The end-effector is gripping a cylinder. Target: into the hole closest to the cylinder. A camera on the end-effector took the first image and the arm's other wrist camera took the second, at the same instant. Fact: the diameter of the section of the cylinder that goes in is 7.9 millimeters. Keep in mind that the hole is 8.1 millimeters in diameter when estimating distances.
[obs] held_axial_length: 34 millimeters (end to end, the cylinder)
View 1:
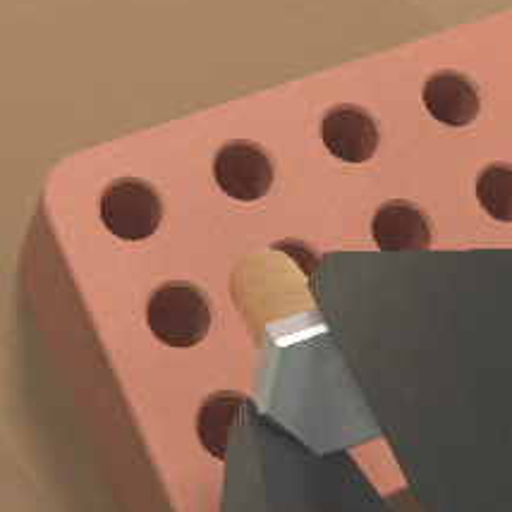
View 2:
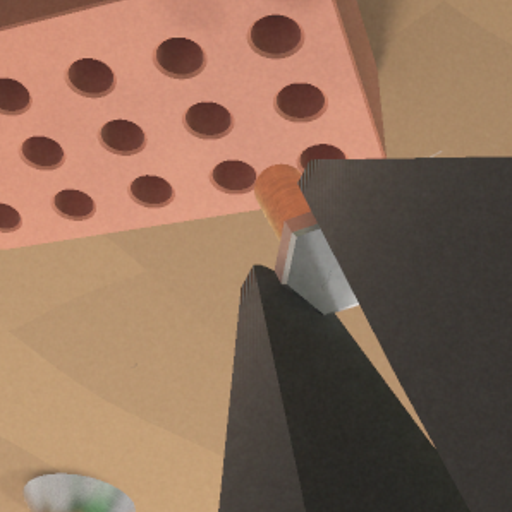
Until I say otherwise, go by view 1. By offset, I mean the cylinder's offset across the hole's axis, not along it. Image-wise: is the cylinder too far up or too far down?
Too far down
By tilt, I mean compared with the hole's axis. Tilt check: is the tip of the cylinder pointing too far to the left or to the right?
right
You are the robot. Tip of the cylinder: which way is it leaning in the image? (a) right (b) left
a
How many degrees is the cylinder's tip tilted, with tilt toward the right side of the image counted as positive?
7°
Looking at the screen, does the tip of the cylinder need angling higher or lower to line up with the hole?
Lower
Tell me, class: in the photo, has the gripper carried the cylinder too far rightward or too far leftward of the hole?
It has carried it too far rightward.
